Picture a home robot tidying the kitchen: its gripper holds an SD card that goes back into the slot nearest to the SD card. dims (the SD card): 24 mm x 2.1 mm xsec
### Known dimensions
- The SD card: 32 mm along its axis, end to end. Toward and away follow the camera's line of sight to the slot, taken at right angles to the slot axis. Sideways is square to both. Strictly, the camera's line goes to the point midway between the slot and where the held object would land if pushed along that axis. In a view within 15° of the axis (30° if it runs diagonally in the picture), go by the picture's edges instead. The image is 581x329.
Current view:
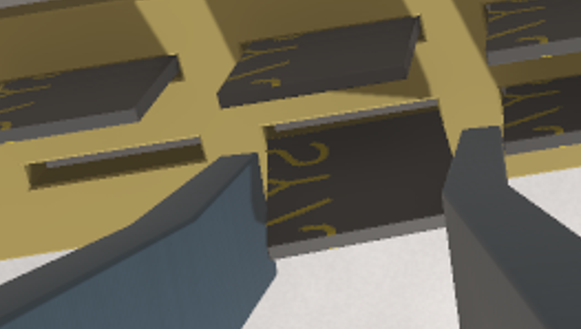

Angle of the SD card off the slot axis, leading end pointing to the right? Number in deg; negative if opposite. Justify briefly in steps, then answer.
Leading end at [355, 130]
30 mm back along its center line: [369, 227]
If it were straight, that would be at [325, 220]
The difference has a component of 43.7 px to the right
At about 8.45 px/mm, that's 43.7 / 8.45 = 5.2 mm
Its rear end leans asin(5.2 / 30) = 10° that way, so its leading end points to the left
=> -10
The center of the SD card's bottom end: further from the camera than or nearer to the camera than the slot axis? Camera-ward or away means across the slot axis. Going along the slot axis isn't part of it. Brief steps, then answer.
Leading end at [355, 130], slot at [351, 124]
Gap along the axis ≈ 4.0 mm
Pushed straight in, it lands at [358, 120]
Its miss has a component of 5.9 px nearer to the camera
Scale that way ≈ 6.48 px/mm
Offset = 5.9 / 6.48 = 0.9 mm
=> Nearer
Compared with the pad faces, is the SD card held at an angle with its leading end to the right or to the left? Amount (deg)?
10 degrees left
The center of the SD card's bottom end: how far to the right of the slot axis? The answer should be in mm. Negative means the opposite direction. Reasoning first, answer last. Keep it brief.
Leading end at [355, 130], slot at [351, 124]
Gap along the axis ≈ 4.0 mm
Pushed straight in, it lands at [358, 120]
Its miss has a component of 5.7 px to the right
Scale that way ≈ 7.06 px/mm
Offset = 5.7 / 7.06 = 0.8 mm
=> 0.8
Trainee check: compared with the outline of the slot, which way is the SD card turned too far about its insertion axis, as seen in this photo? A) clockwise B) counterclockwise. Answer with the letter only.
A
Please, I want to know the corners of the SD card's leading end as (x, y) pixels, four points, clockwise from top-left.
[267, 138], [438, 109], [440, 122], [270, 152]
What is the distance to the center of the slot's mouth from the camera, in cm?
19.3 cm
